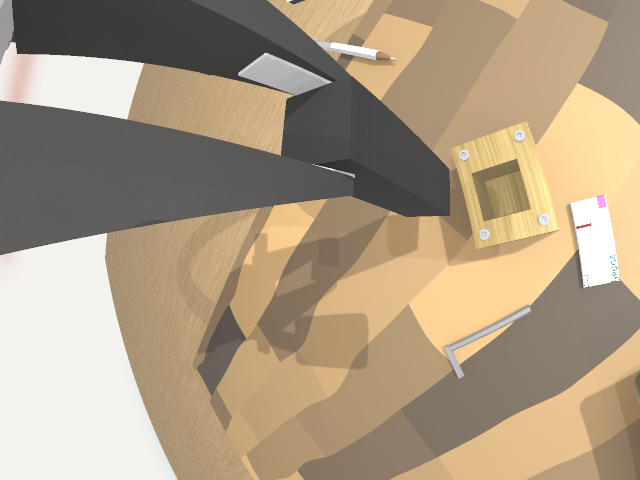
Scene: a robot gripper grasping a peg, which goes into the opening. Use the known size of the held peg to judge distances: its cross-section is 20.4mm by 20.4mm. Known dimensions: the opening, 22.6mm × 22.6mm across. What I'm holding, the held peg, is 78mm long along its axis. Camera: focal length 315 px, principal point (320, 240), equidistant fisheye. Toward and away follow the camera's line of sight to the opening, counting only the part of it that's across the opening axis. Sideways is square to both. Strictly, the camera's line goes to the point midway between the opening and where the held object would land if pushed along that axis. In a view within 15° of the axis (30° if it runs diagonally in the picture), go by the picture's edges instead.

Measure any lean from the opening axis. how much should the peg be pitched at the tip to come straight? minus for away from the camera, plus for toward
+2°
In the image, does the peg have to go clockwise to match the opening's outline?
No.
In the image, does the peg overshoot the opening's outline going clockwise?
Yes.
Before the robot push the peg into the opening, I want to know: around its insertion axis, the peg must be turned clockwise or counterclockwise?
Counterclockwise
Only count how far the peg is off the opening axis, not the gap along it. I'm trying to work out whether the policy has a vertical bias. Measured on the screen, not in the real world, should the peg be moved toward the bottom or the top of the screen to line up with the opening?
Top
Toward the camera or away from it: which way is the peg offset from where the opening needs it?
Away
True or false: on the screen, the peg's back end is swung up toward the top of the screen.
True
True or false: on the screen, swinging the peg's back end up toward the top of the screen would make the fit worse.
True
